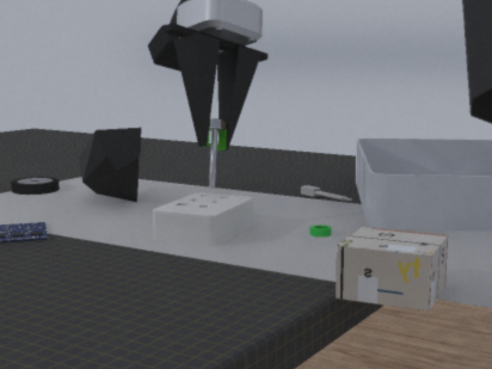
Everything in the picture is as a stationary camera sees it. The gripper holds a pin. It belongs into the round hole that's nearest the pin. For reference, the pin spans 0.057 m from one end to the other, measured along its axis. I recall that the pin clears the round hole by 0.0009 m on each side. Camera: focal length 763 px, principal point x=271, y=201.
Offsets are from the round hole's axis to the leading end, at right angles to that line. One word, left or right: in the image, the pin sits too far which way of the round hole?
left
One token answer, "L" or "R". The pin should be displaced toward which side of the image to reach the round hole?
R
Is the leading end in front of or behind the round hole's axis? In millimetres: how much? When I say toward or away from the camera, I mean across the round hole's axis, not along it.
Can't tell exactly from this view: probably between 0 mm and 20 mm behind. A closer look or another angle would help.
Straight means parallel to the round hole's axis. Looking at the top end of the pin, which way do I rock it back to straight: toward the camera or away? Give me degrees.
Toward the camera, 18°
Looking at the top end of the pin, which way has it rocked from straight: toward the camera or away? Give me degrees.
Away from the camera, 18°
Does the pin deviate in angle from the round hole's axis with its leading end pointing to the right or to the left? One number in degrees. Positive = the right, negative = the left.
-3
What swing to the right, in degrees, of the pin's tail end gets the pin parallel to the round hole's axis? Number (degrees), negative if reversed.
-3
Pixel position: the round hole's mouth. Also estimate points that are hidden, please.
x=214, y=201
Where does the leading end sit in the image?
x=211, y=188
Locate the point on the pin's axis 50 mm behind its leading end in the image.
x=214, y=128
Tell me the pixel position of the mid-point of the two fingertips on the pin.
x=213, y=148
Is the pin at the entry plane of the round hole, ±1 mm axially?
No
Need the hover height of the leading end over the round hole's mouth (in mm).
10 mm
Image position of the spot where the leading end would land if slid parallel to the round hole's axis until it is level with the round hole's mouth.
x=212, y=201
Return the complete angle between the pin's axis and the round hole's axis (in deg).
18°
